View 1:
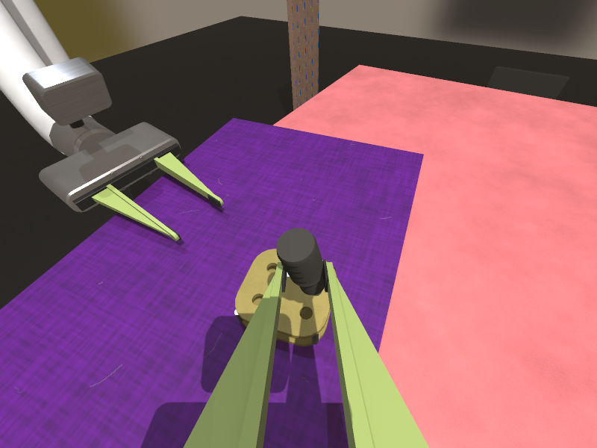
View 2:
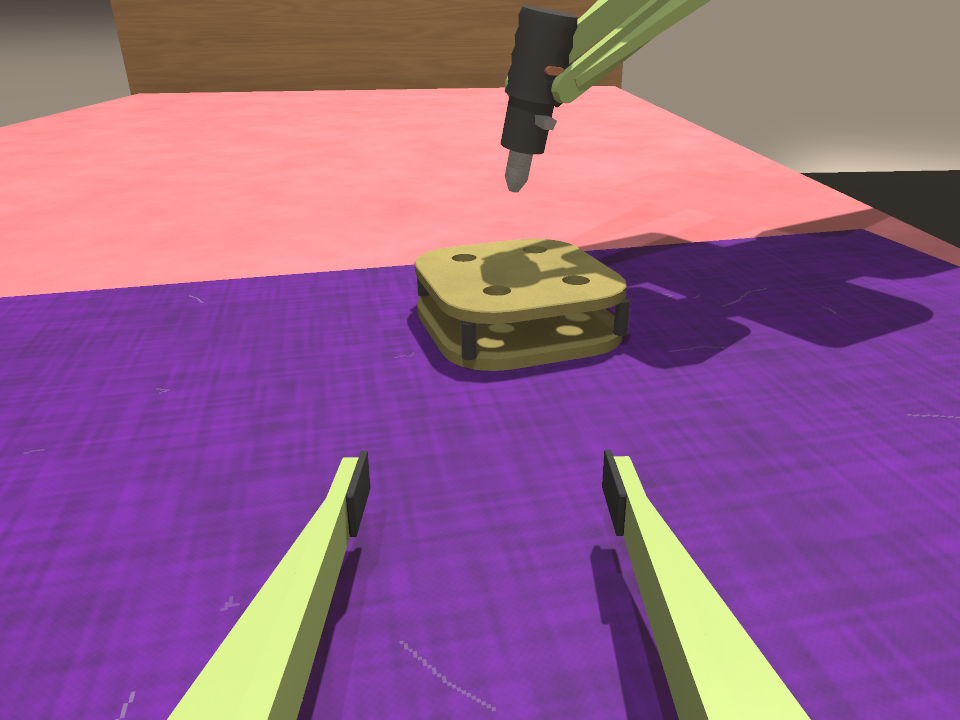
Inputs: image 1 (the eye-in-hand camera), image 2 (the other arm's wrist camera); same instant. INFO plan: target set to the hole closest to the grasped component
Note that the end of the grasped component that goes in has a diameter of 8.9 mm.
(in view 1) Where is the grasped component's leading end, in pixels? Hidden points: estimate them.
[317, 292]
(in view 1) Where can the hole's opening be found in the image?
[306, 312]
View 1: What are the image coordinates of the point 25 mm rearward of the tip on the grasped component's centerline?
[309, 276]
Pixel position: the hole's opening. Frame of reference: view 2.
[534, 249]
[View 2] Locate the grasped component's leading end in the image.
[513, 190]
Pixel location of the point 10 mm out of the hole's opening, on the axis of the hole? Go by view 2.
[535, 224]
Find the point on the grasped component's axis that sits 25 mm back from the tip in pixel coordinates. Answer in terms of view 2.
[527, 124]
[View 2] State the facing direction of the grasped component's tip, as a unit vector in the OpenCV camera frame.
[-0.17, 0.84, 0.51]
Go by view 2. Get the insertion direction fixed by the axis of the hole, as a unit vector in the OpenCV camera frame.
[0.01, 0.90, 0.45]
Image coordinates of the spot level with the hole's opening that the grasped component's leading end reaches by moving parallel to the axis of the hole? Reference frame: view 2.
[513, 246]
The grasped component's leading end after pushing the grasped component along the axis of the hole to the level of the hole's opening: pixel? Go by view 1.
[316, 306]
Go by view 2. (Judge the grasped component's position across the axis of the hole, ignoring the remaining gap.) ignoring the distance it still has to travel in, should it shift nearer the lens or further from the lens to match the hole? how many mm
nearer the lens, 3.3 mm
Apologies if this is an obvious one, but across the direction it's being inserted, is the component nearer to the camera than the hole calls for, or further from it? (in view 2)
further
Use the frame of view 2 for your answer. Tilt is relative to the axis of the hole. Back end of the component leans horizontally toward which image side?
Right
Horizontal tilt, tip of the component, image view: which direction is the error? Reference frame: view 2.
Left
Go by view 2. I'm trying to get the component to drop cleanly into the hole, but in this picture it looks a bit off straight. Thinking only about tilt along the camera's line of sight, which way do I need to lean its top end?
Away from the camera
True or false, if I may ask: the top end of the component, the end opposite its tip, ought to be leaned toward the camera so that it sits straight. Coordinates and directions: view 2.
False
